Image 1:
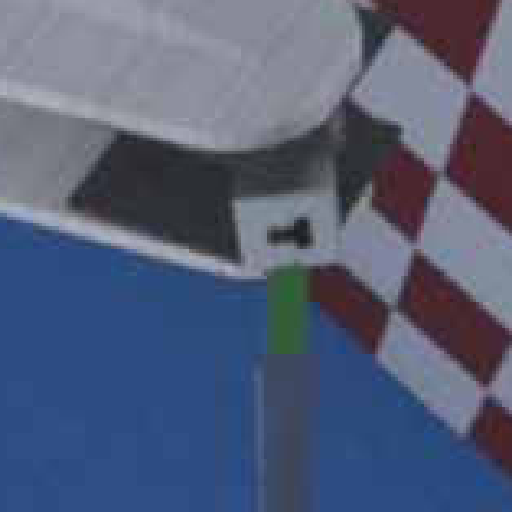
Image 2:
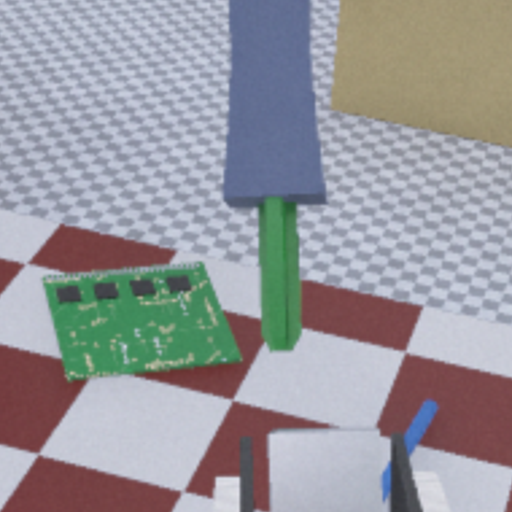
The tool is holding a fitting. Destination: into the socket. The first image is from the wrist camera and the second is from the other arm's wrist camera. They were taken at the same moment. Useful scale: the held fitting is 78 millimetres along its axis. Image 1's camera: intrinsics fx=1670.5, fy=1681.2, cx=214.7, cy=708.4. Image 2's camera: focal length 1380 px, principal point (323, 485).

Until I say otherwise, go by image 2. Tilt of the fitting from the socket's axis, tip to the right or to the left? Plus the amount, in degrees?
0°

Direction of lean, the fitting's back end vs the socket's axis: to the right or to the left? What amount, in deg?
0°
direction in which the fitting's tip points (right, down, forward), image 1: [0.03, -0.88, 0.48]
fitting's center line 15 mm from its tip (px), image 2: (275, 186)
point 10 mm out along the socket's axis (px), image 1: (296, 313)

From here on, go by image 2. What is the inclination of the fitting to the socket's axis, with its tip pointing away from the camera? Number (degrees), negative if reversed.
4

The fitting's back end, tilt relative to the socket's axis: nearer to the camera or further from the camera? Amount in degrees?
4° nearer
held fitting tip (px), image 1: (287, 268)
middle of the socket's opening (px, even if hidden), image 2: (322, 433)
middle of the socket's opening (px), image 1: (289, 234)

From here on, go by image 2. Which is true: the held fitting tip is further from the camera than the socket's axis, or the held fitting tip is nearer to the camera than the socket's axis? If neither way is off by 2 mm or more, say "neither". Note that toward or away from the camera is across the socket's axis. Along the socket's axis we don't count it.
neither

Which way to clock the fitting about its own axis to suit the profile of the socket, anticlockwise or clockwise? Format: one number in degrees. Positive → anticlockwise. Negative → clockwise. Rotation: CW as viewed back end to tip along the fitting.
8
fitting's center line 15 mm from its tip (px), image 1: (285, 397)
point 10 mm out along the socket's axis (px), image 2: (318, 325)
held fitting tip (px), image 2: (280, 350)
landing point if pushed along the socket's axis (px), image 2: (282, 434)
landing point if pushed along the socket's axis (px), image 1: (282, 208)

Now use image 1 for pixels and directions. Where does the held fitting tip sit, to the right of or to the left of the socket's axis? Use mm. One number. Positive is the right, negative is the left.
-0.5
